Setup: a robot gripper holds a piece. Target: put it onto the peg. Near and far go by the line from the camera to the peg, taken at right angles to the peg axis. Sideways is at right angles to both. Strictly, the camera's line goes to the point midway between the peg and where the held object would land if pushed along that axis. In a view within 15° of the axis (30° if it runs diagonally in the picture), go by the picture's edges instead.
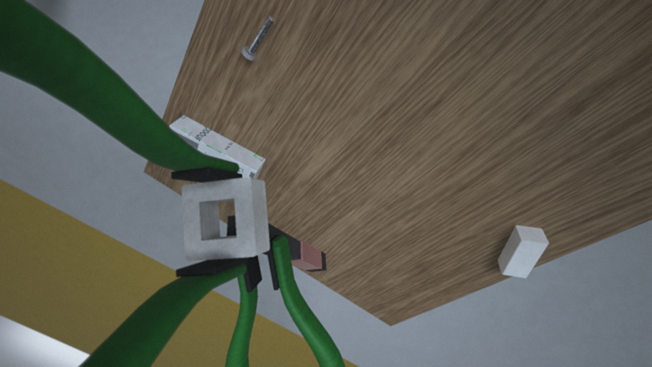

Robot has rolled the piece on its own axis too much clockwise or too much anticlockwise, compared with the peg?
clockwise
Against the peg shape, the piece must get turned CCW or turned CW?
CCW
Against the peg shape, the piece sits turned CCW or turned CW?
CW
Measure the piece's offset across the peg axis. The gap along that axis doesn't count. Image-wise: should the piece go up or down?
Down
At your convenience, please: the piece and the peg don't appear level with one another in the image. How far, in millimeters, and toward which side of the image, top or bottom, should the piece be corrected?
Toward the bottom, 2 mm
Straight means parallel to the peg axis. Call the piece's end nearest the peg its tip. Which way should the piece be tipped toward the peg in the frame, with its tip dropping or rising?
dropping
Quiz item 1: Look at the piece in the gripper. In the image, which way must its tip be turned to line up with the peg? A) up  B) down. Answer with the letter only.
B
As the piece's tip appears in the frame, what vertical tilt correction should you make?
Tip tilted down
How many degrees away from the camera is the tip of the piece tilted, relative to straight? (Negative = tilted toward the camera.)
9°
